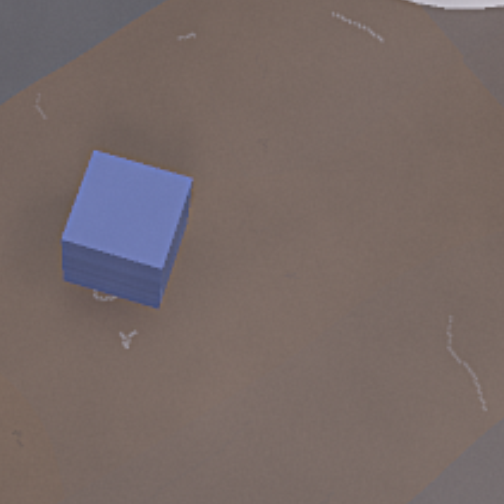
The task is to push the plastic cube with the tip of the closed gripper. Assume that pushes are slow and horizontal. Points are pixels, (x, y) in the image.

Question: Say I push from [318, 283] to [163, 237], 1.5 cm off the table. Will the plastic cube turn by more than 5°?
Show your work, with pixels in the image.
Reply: In the image, it goes mostly left.
The center of mass is at [126, 230]. Projected to the push's height, it's at [126, 225].
The push's line passes through the center of mass.
Pushing left, through the center of mass, slides it with almost no turn.
Answer: No
